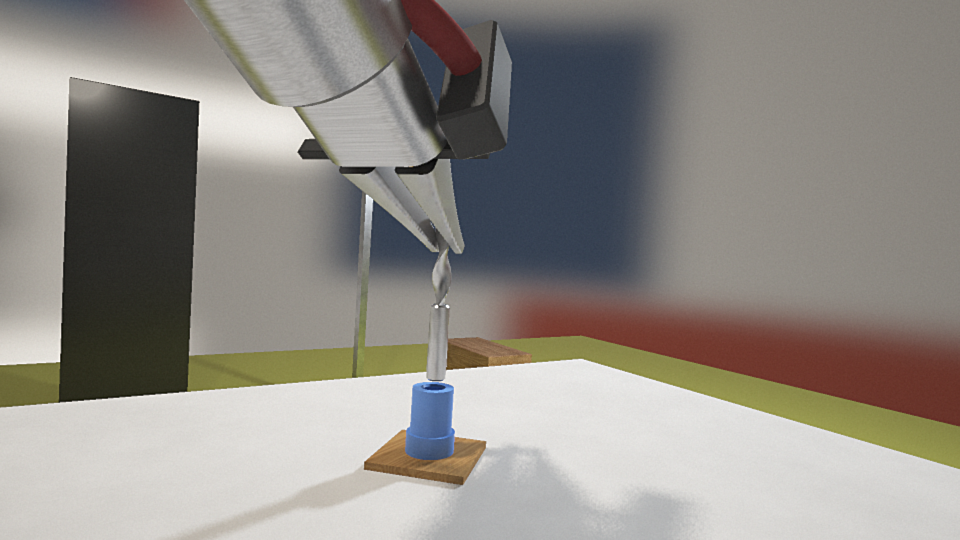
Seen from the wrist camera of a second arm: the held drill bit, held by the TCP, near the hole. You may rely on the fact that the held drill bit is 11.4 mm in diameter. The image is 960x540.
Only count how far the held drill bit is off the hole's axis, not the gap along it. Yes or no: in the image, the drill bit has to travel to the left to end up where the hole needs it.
Yes

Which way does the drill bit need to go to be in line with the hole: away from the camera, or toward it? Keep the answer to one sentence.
It needs to go toward the camera.

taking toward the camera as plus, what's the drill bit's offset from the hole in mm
-4 mm
